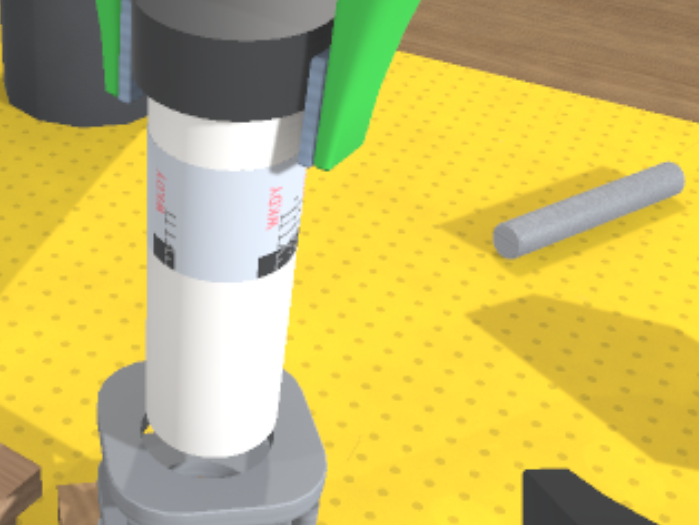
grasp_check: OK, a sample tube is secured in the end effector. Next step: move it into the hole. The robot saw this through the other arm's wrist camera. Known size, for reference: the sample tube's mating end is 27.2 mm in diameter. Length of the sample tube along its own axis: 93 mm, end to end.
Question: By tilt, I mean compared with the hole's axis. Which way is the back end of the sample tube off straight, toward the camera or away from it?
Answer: Toward the camera, by 4°.
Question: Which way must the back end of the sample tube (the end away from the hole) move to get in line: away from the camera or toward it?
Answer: Away from the camera
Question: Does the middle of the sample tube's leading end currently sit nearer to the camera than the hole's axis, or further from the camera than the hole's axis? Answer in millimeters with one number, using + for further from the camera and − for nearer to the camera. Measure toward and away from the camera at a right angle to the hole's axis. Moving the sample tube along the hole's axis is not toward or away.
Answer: -0.8
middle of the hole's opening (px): (207, 430)
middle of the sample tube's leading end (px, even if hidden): (211, 411)
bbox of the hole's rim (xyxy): [140, 387, 273, 478]
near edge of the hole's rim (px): (203, 478)
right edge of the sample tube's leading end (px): (270, 415)
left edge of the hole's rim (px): (141, 425)
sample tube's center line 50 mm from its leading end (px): (223, 216)
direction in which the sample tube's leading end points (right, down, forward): [-0.02, 0.75, 0.66]
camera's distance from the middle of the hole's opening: 24.0 cm
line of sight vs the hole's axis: 47 degrees
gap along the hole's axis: 6.3 mm
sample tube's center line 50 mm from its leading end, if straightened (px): (227, 205)
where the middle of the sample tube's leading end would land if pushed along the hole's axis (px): (209, 433)
